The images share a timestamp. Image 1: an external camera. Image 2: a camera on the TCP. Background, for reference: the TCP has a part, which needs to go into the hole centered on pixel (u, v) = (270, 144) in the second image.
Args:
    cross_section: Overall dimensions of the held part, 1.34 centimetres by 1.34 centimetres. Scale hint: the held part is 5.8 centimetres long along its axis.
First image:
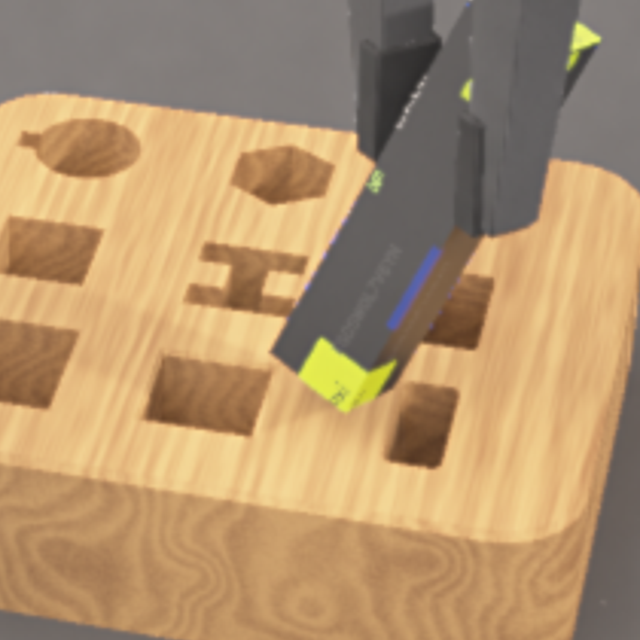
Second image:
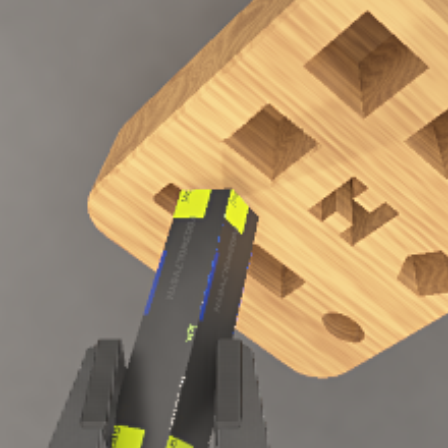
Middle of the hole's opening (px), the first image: (207, 391)
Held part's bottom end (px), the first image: (331, 370)
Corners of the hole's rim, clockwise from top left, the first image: (164, 350), (273, 367), (251, 434), (140, 416)
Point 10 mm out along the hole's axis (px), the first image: (209, 333)
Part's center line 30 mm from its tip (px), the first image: (434, 193)
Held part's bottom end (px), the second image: (220, 203)
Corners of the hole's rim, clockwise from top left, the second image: (223, 143), (268, 104), (318, 146), (272, 182)
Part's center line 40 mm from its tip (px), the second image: (169, 399)
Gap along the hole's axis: 6 mm
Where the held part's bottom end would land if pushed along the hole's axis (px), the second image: (224, 185)
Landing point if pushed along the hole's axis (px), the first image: (328, 408)
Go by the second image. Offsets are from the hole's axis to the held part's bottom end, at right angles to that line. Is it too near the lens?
No
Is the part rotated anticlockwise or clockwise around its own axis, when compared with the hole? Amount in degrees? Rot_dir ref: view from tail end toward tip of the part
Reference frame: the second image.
Clockwise, 24 degrees
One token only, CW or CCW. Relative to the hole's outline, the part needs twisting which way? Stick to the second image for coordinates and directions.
CCW
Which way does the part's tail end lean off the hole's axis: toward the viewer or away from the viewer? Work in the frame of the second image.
Away
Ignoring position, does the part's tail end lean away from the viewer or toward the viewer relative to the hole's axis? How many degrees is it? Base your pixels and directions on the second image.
Away, 24 degrees
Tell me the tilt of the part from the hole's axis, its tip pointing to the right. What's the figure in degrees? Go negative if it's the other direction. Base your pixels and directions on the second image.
4
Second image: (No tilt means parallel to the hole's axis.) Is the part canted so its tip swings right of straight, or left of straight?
Right
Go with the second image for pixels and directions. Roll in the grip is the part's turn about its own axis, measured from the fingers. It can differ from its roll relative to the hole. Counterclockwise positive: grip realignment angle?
-28°
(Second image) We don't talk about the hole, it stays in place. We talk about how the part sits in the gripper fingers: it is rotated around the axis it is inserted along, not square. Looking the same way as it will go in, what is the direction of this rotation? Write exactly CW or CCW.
CCW
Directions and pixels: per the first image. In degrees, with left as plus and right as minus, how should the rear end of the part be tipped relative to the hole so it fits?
+23°
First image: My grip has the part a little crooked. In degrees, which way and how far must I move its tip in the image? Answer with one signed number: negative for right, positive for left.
-23°
